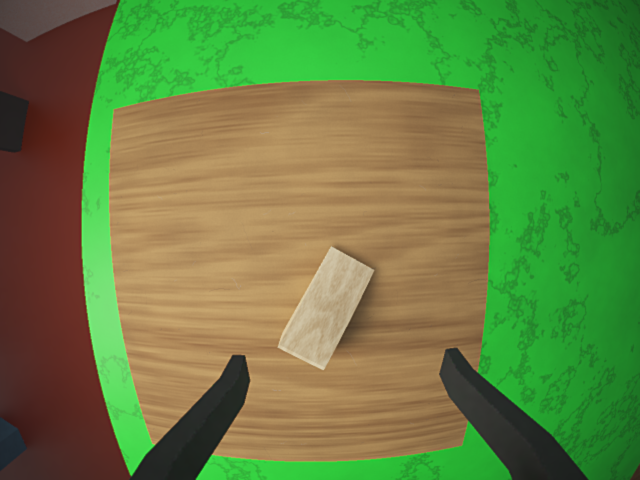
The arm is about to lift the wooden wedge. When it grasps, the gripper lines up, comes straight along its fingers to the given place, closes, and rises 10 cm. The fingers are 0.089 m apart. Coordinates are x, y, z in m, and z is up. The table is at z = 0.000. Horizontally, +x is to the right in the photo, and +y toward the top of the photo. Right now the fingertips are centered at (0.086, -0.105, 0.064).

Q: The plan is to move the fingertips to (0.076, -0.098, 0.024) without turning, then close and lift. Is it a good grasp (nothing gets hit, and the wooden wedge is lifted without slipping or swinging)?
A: No
